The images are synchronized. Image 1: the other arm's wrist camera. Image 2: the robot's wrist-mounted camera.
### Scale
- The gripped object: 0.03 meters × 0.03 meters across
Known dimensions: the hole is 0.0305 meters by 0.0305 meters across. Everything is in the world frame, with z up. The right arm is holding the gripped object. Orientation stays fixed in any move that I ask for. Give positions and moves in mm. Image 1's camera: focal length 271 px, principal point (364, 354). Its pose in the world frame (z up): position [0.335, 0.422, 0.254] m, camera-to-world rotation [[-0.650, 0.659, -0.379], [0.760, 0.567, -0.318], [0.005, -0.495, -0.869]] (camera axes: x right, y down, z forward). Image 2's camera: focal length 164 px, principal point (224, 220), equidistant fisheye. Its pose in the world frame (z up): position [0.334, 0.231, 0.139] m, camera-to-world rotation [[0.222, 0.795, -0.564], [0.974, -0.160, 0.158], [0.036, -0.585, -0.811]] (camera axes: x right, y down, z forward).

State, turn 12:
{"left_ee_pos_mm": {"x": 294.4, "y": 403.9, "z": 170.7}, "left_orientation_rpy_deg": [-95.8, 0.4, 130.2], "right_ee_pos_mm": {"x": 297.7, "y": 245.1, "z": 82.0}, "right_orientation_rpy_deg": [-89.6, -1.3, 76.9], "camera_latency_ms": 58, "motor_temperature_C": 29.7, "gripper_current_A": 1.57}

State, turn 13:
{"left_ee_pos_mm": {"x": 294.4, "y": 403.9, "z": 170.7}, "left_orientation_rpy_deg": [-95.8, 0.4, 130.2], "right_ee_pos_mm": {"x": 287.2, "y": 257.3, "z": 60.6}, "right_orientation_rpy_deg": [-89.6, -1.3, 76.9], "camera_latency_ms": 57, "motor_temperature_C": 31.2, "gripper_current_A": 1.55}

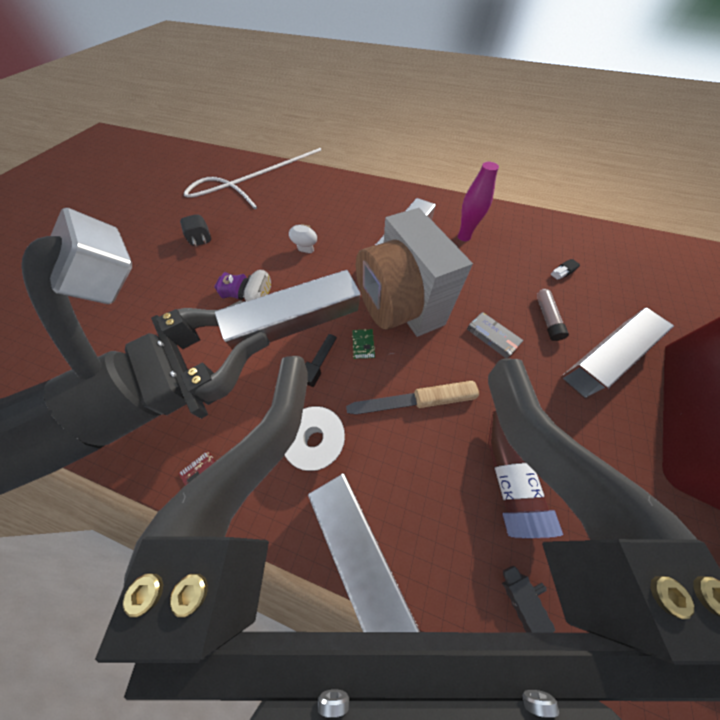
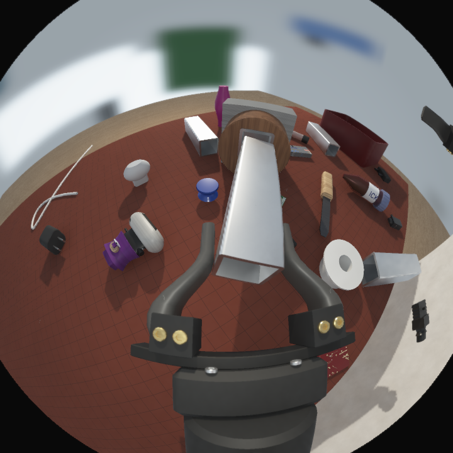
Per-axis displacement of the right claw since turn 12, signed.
{"x": -10.5, "y": 12.2, "z": -21.4}

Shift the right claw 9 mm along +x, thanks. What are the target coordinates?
{"x": 296.2, "y": 257.3, "z": 60.6}

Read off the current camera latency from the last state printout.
57 ms
